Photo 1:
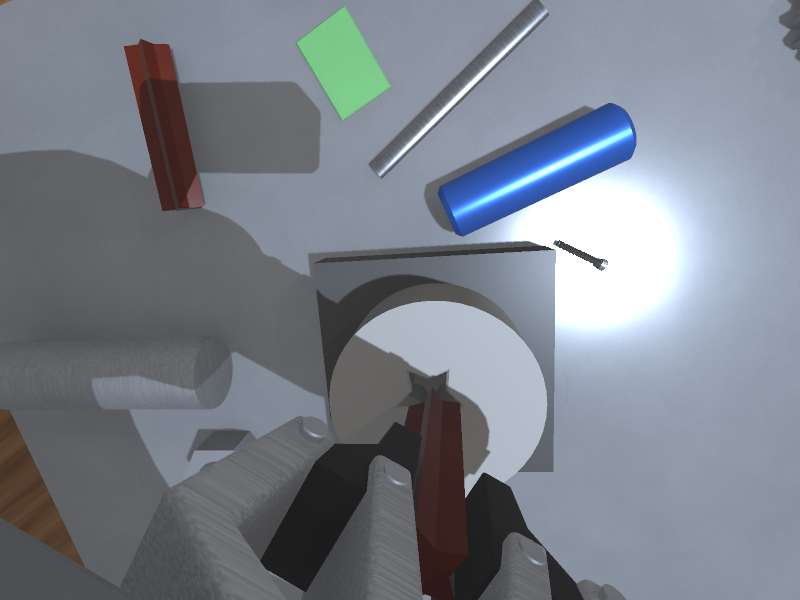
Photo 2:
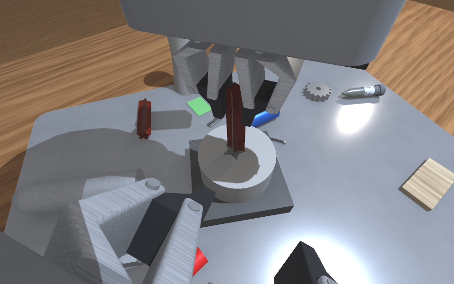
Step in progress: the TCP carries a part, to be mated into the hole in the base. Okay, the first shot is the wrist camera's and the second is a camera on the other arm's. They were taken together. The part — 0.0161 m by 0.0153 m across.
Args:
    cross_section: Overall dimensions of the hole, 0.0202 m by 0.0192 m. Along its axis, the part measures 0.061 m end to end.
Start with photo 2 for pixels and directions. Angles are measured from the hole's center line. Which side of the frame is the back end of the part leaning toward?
Left
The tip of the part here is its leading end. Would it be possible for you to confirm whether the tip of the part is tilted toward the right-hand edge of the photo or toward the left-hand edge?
It is tilted toward the right-hand edge.
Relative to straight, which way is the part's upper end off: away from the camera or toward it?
Its upper end is off away from the camera.
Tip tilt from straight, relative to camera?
3° toward the camera.
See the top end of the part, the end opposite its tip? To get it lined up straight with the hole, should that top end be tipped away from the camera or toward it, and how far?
Toward the camera, 3 degrees.
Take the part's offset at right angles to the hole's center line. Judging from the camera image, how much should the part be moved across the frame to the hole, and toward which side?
2 mm toward the left
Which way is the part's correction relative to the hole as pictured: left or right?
Left
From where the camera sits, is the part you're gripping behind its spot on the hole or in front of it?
In front
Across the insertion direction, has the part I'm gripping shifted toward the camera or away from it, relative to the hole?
It has shifted toward the camera.
